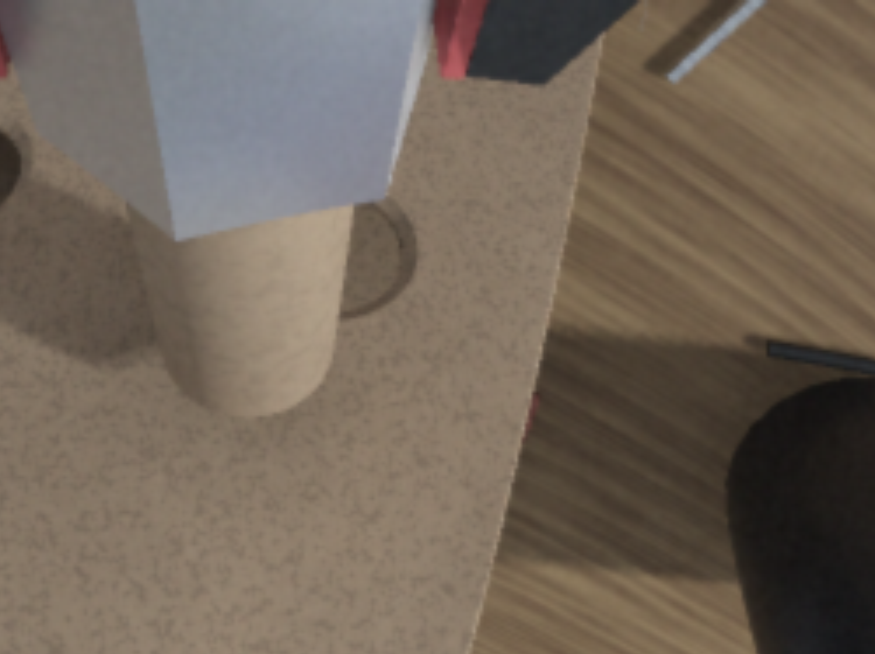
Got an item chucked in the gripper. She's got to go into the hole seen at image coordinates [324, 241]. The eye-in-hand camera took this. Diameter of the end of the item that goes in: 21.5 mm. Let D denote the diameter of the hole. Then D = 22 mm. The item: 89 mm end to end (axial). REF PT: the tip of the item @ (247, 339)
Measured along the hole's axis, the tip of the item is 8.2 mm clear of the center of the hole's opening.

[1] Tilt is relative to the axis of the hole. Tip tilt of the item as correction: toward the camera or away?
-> As correction, the tip should be tilted 2° toward the camera.
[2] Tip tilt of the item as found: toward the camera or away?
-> As found, the tip is tilted 2° away from the camera.
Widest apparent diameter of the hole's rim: 160 px
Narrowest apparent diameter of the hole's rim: 127 px
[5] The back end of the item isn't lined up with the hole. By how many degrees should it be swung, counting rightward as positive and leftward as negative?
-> +2°
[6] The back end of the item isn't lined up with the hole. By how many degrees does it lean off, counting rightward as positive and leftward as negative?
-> -2°
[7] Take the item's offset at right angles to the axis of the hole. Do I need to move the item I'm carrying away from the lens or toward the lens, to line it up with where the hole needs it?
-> I need to move it away from the lens.
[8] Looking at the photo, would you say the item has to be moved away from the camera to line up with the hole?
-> Yes
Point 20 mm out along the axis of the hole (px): (338, 159)
